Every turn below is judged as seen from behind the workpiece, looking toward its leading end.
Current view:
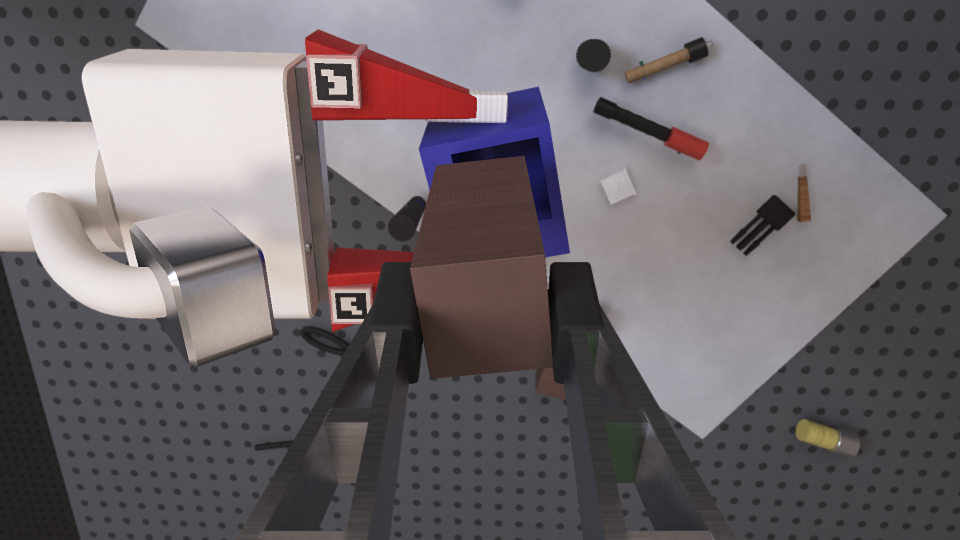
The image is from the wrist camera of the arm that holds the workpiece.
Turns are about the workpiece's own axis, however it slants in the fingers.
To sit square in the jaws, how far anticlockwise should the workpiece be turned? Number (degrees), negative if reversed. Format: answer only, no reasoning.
-6.4
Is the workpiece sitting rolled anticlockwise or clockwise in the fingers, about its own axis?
anticlockwise
